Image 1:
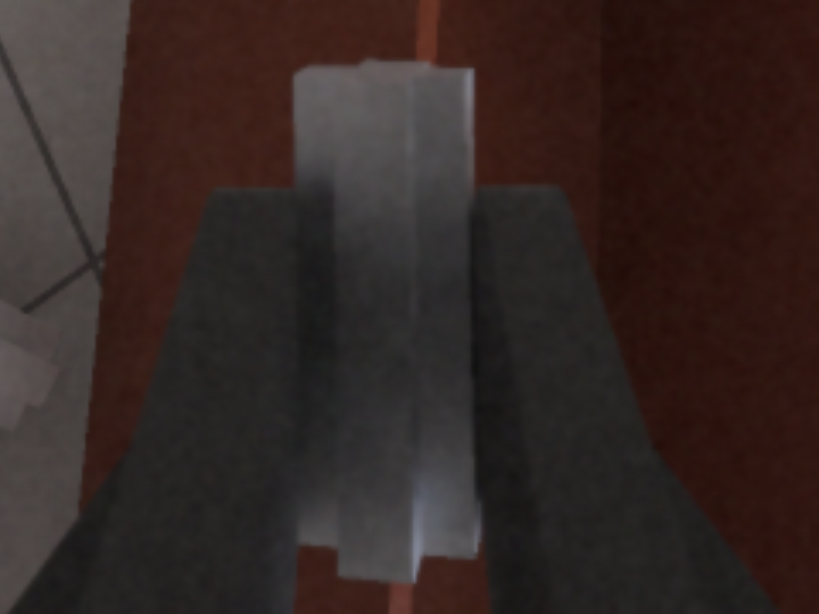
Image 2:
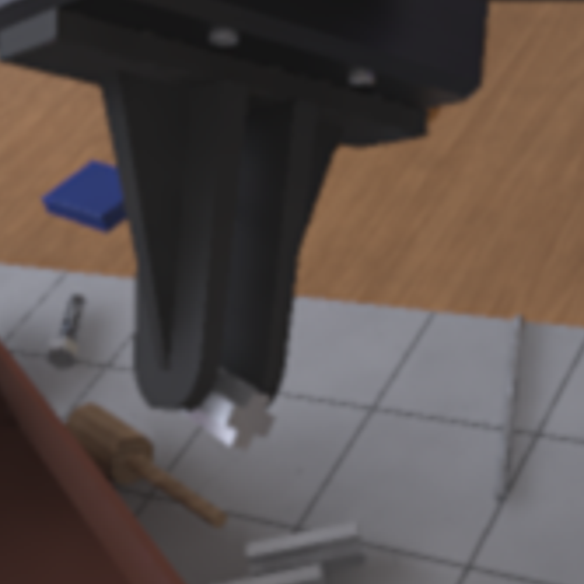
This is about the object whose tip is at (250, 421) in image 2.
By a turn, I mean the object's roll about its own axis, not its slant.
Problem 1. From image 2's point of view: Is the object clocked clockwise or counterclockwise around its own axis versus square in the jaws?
Clockwise

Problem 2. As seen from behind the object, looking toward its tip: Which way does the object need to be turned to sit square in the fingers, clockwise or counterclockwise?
Clockwise

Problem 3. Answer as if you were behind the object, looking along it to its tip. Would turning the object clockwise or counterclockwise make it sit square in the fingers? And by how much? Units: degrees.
Clockwise, 9.6°
